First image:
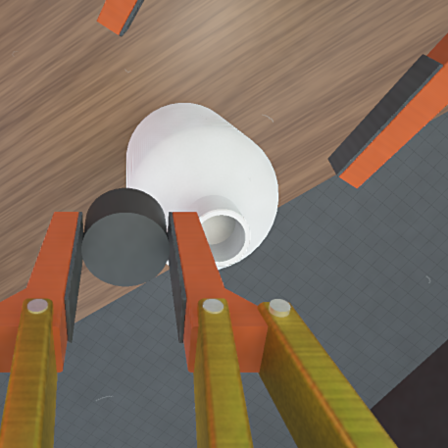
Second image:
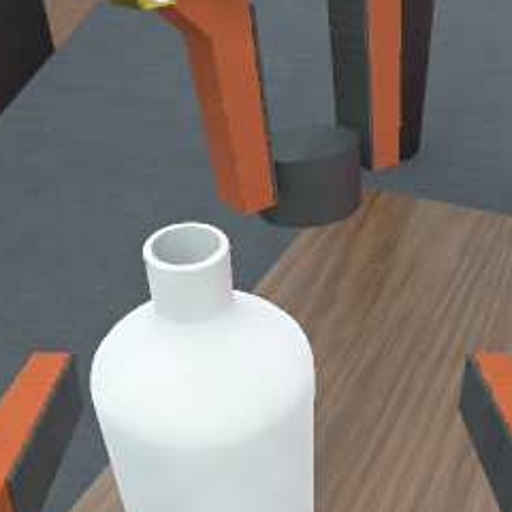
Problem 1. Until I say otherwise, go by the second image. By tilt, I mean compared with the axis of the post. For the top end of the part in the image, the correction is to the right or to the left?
right
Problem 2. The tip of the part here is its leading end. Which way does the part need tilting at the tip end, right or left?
Left
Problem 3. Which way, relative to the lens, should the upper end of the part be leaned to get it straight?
Toward the lens
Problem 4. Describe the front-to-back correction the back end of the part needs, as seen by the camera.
Leaning toward the camera
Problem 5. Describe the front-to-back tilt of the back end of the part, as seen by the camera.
Leaning away from the camera
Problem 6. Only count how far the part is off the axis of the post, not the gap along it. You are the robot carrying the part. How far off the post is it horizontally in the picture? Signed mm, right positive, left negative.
+32.6 mm
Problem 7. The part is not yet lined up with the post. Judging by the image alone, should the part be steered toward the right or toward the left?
Toward the left
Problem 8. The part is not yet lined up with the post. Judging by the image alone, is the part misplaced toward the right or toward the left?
Toward the right
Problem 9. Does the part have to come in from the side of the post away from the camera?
Yes
